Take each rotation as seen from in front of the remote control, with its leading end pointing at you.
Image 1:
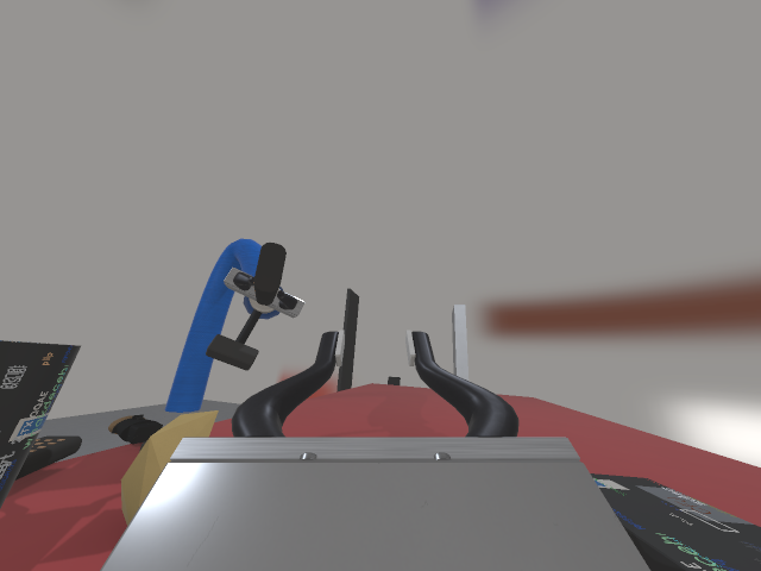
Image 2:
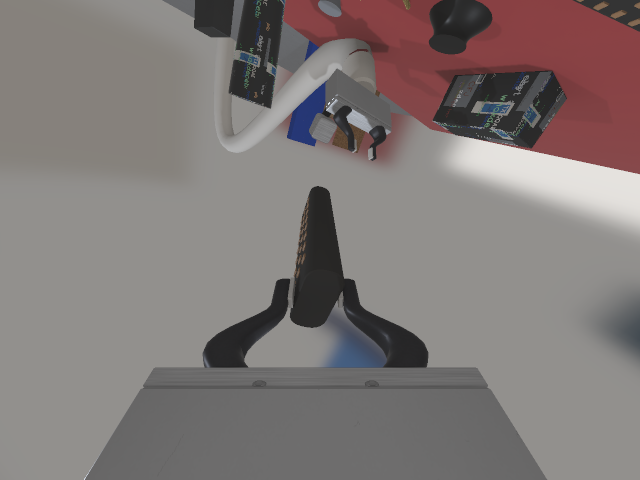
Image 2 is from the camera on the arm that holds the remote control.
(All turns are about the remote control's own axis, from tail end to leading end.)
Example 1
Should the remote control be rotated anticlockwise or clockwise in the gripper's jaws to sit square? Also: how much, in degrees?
18° clockwise

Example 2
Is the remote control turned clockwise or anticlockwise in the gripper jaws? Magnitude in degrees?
18° anticlockwise

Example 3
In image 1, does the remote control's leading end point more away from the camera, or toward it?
Toward
